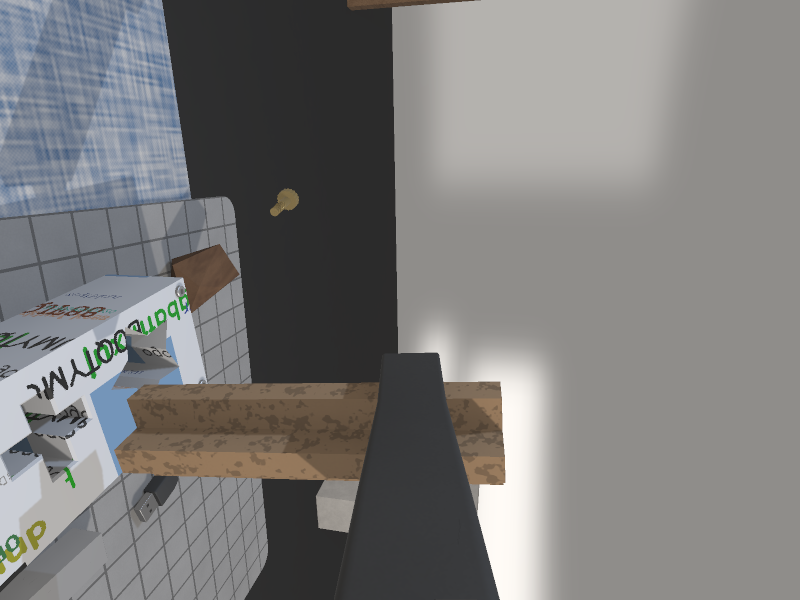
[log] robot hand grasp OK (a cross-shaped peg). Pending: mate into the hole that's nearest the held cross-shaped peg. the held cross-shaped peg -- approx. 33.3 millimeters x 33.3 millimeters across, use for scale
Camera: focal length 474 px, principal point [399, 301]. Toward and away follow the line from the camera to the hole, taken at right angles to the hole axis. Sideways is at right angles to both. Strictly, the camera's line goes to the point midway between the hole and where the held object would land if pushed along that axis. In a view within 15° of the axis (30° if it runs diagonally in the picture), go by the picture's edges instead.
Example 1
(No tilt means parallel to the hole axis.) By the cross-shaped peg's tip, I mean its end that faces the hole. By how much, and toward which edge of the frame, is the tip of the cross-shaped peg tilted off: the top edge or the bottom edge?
5.3° toward the bottom edge
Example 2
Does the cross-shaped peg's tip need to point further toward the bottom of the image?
No
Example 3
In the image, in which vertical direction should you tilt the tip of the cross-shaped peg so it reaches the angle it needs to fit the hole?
Up
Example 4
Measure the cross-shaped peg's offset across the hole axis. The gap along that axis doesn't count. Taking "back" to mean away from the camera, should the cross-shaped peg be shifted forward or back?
forward
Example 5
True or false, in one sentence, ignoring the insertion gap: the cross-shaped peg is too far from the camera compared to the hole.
True, it is too far from the camera.
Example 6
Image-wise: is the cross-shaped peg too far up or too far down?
Too far up
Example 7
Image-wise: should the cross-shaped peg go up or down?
Down
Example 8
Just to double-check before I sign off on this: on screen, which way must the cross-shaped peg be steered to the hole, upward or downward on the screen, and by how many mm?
Downward, 6 mm
